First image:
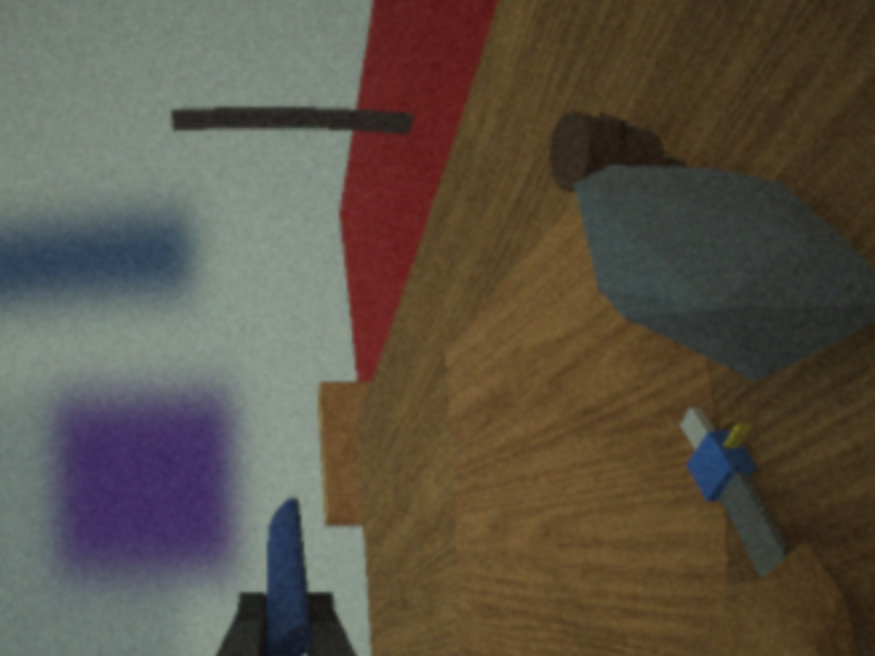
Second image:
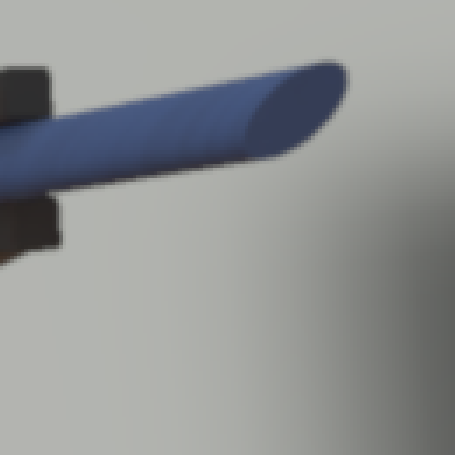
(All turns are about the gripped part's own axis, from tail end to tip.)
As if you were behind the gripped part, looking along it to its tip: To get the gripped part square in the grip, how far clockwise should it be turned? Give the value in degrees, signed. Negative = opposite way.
-29
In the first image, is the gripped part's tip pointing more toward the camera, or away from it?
Away
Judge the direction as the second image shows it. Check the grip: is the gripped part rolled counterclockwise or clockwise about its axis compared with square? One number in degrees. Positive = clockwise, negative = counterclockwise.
-29
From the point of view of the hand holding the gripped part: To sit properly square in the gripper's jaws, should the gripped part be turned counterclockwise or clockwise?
Counterclockwise
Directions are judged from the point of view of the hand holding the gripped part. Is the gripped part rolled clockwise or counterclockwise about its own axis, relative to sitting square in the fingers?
Clockwise
